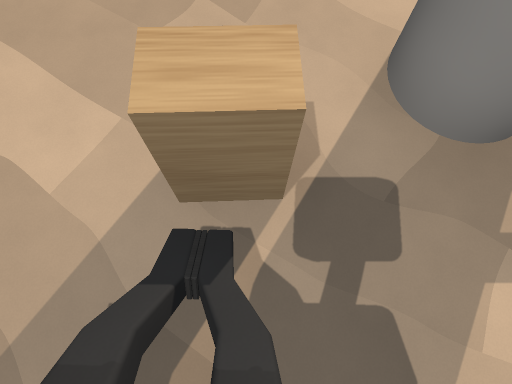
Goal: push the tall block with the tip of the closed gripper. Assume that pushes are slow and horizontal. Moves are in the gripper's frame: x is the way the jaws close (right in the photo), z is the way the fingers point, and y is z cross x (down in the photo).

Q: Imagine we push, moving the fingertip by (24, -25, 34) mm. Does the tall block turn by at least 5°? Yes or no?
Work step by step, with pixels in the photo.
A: The push goes from (202, 239) to (266, 145).
In the photo, it goes mostly up.
The center of mass is at (226, 131). Projected to the push's height, it's at (227, 147).
The push's line passes right of the center of mass.
Pushing up, right of the center of mass, turns it counterclockwise.
Answer: Yes
